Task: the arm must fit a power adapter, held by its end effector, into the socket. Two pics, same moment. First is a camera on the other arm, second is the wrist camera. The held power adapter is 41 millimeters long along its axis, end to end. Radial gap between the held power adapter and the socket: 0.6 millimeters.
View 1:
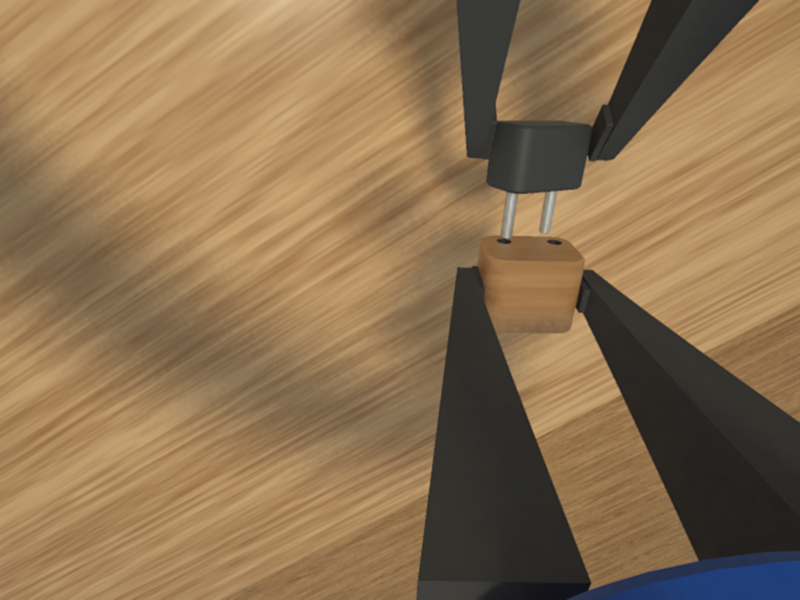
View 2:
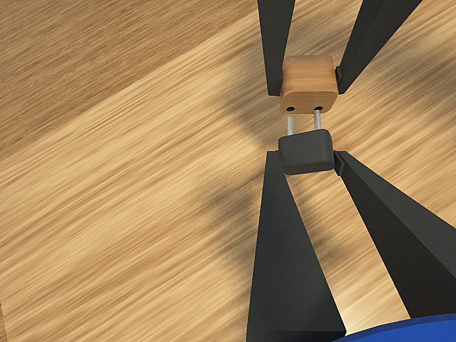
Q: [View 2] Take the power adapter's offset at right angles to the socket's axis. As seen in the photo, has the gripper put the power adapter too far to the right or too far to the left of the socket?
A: It has put it too far to the left.
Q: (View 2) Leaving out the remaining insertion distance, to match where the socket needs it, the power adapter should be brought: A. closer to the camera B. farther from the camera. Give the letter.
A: A
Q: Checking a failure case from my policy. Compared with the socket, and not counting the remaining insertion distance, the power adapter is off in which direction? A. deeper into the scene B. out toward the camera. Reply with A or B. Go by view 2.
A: A
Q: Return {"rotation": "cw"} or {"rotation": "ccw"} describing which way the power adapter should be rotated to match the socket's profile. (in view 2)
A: {"rotation": "cw"}
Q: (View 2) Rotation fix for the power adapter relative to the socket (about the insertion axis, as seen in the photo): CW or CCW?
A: CW
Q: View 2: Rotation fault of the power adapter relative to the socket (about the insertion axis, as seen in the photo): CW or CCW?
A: CCW
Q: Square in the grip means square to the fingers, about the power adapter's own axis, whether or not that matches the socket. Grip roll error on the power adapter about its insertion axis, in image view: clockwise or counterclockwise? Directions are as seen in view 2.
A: counterclockwise
